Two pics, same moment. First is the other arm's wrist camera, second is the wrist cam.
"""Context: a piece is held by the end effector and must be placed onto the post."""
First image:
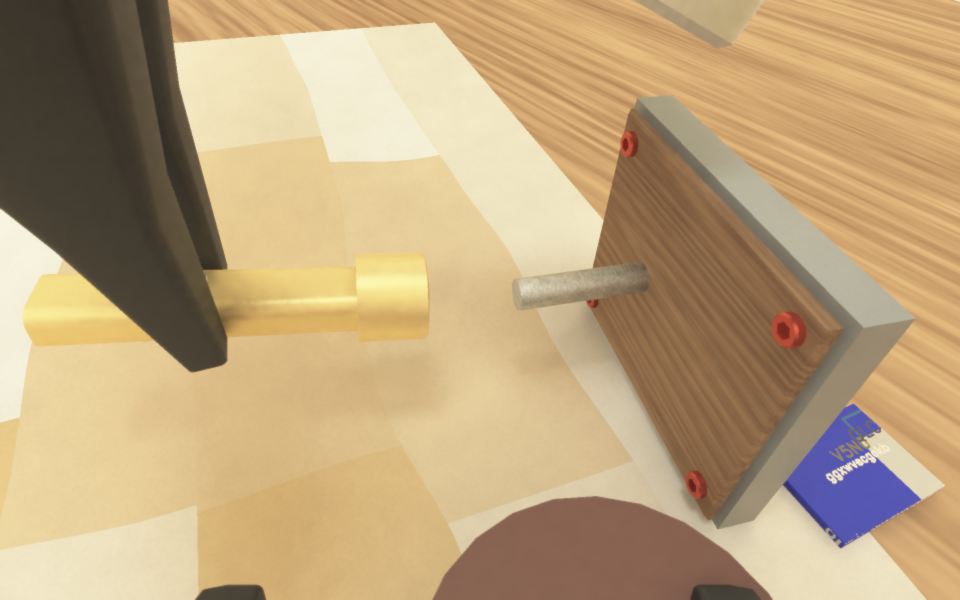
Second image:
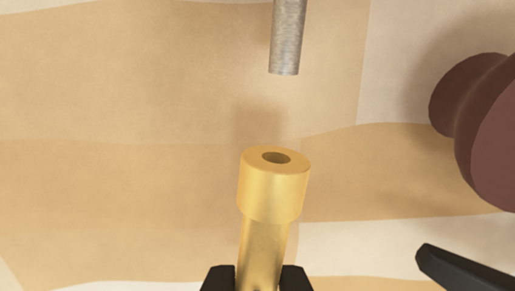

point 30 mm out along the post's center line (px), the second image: (272, 182)
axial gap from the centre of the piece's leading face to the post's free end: 20 mm
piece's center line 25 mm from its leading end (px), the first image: (296, 300)
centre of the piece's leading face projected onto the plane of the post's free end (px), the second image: (284, 75)
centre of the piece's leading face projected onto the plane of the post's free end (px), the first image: (518, 282)
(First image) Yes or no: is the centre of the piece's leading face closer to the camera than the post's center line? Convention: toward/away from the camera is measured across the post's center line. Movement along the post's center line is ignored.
yes
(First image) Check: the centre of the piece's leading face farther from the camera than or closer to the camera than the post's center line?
closer
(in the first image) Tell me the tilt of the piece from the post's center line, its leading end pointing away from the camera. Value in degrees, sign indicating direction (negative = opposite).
0.6
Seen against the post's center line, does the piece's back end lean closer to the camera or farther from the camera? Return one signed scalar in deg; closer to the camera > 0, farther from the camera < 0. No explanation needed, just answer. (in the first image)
0.6
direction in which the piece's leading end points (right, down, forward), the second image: [0.12, -0.93, -0.35]
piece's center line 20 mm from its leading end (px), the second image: (265, 222)
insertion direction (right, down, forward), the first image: [0.97, -0.14, 0.21]
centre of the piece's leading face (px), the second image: (276, 157)
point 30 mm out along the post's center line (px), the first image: (376, 314)
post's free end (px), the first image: (516, 294)
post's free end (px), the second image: (283, 72)
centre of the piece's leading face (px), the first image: (424, 295)
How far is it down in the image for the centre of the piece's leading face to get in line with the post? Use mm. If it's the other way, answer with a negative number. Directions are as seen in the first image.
2
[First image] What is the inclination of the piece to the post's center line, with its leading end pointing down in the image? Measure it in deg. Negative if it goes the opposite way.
5.7
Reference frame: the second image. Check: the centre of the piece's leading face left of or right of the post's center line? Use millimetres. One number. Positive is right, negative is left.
0
